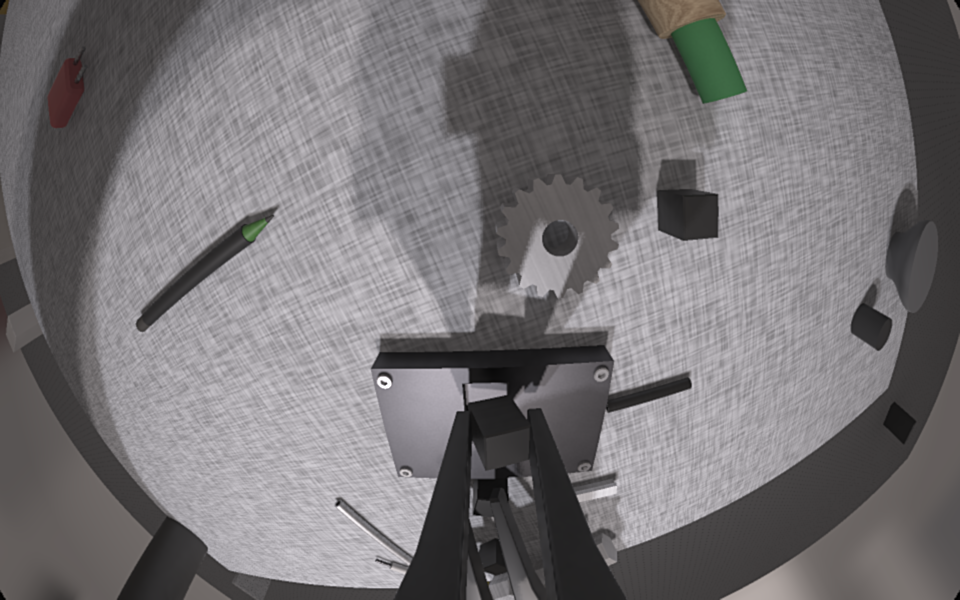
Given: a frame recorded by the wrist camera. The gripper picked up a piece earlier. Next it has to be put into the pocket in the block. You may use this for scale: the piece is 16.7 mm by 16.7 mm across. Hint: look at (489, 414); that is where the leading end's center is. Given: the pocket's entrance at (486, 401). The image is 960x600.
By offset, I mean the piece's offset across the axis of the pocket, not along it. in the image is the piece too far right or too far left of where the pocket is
too far right
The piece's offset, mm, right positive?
1.1 mm
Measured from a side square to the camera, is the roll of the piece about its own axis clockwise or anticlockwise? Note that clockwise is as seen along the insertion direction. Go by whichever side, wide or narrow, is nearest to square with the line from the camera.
clockwise
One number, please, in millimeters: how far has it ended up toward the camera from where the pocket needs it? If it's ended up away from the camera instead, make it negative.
+1.6 mm
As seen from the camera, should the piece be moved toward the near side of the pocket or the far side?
far
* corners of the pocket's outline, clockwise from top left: (463, 384), (507, 383), (507, 416), (466, 417)
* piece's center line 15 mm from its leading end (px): (501, 437)
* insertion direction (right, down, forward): [0.01, -0.36, 0.93]
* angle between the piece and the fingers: 17°
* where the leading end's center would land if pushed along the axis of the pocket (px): (488, 398)
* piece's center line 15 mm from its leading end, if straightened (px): (489, 440)
